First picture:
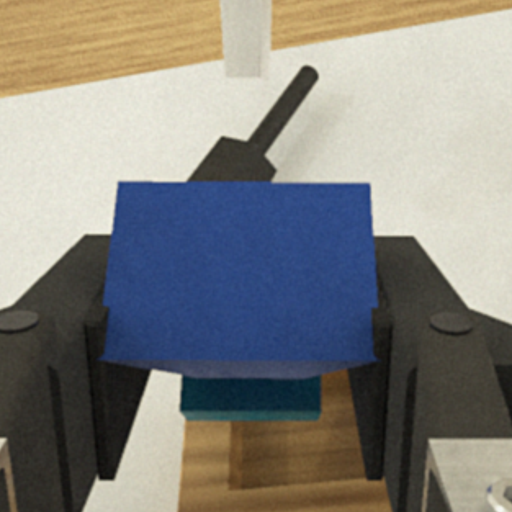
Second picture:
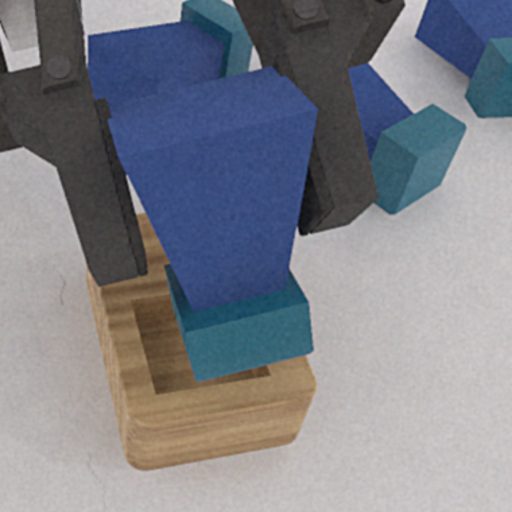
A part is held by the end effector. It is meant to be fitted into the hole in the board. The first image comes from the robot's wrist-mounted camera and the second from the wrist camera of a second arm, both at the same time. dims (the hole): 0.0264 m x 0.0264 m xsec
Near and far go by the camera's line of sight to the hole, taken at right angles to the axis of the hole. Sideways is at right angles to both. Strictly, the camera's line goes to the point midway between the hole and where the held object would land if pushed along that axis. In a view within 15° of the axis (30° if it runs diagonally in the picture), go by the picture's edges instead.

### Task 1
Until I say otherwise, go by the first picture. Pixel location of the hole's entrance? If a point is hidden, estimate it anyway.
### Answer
[294, 418]
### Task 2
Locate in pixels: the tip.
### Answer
[254, 357]
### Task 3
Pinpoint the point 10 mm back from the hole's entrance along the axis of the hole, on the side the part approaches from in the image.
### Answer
[285, 395]
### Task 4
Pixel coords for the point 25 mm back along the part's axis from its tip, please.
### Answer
[249, 323]
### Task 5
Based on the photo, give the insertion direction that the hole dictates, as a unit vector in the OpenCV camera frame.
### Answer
[0.18, 0.66, 0.73]
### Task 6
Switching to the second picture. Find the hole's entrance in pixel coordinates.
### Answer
[198, 336]
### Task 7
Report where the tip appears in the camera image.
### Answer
[240, 333]
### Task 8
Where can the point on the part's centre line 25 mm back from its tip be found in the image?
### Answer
[224, 235]
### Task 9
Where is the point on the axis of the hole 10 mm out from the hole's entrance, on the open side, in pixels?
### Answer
[203, 310]
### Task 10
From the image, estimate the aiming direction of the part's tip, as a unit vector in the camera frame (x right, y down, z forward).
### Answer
[0.19, 0.83, 0.52]
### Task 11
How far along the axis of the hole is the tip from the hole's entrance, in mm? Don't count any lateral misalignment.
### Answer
11.1 mm
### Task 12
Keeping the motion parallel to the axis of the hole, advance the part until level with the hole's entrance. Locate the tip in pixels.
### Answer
[232, 362]
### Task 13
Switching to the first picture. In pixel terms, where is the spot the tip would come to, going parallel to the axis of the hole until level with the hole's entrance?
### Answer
[265, 384]
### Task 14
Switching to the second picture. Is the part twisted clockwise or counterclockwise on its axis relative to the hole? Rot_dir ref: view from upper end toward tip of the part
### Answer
clockwise
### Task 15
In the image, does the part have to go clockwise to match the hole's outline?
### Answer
No.
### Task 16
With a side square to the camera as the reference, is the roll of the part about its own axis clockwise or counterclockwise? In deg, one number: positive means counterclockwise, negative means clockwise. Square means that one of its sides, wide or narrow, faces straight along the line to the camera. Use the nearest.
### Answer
9
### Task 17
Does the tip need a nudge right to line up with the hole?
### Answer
no
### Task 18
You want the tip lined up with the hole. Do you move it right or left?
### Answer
left
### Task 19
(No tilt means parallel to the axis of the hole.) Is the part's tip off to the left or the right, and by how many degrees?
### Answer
The right, 17°
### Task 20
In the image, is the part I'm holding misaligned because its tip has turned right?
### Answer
Yes
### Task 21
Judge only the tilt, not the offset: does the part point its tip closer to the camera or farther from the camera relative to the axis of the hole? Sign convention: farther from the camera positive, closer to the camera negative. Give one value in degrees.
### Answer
-12
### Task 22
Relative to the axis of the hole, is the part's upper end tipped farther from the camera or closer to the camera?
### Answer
farther
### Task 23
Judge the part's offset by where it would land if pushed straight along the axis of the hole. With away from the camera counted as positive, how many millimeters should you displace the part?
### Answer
4.7 mm
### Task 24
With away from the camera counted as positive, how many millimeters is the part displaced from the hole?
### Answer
-4.7 mm
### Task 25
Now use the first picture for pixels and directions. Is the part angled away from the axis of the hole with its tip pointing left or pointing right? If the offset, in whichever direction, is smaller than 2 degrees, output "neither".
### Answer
left
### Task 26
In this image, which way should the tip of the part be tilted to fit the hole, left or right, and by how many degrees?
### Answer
Right, 4 degrees
